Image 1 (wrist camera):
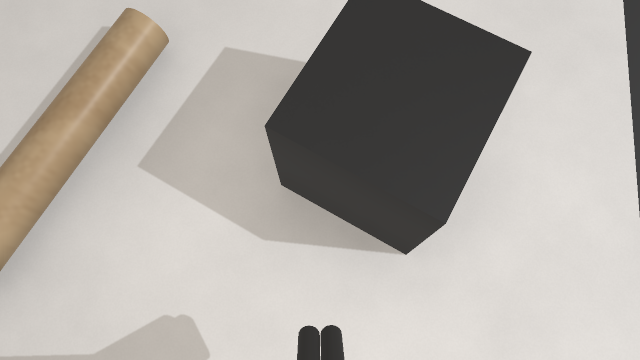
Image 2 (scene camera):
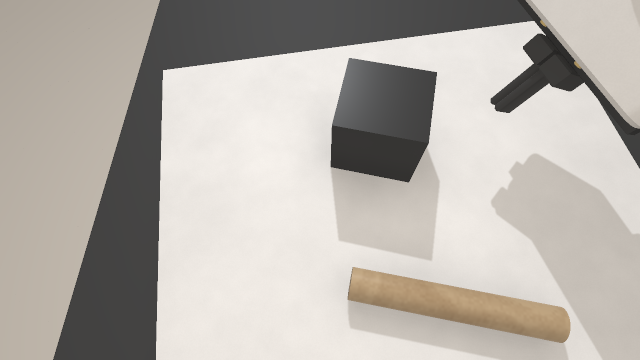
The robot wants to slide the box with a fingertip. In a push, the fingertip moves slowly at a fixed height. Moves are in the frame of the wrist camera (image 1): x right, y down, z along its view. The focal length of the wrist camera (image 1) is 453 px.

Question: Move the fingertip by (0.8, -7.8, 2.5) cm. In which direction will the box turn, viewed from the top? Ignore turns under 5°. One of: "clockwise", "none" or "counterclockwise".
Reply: clockwise

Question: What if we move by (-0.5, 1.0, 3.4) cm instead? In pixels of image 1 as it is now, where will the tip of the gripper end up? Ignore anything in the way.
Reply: (306, 342)
